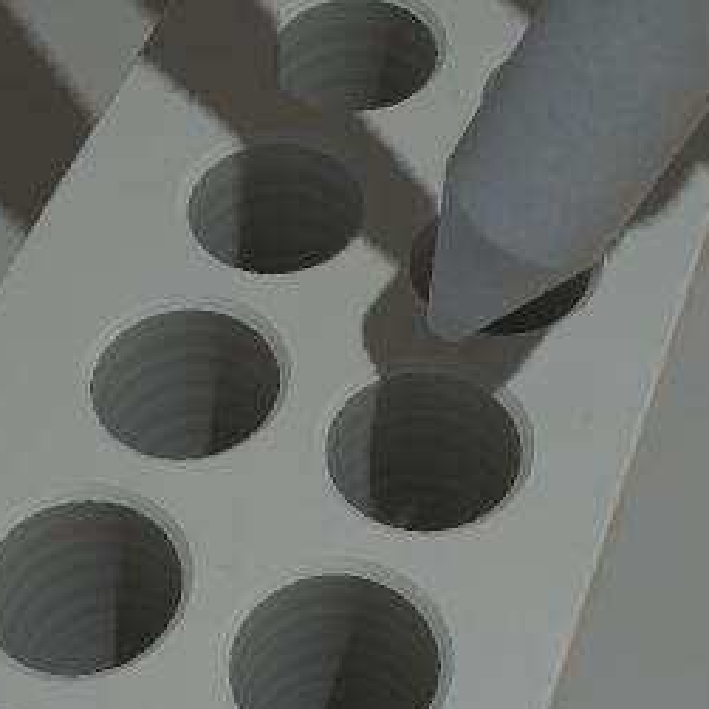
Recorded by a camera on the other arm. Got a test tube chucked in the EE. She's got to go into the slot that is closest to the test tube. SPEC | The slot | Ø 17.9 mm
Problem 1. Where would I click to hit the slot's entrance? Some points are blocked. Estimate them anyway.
[423, 442]
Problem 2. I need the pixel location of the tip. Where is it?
[444, 326]
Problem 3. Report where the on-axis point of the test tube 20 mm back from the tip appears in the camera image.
[570, 139]
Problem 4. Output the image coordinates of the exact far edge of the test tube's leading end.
[443, 313]
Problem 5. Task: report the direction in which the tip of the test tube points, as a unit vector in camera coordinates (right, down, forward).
[-0.44, 0.57, 0.70]
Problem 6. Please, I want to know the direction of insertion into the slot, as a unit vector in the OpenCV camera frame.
[0.03, 0.46, 0.89]
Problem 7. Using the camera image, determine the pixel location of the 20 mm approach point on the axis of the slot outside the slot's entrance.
[432, 288]
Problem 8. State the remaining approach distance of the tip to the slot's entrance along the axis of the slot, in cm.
0.73 cm
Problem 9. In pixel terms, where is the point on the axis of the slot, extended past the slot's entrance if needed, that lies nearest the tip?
[426, 391]
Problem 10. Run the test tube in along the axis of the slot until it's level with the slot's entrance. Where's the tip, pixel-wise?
[441, 379]
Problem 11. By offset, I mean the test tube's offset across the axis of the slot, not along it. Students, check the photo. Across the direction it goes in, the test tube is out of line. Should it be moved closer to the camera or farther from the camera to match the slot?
Closer
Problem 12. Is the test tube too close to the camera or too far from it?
Too far
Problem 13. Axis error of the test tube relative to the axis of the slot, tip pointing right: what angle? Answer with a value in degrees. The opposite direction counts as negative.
-26
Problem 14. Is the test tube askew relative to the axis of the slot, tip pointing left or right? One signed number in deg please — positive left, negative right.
26
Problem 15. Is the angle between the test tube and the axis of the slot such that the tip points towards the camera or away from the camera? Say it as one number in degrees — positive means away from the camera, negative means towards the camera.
-14
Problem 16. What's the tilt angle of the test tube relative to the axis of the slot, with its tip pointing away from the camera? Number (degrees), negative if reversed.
-14
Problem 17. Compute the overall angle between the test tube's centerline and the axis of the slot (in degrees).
30
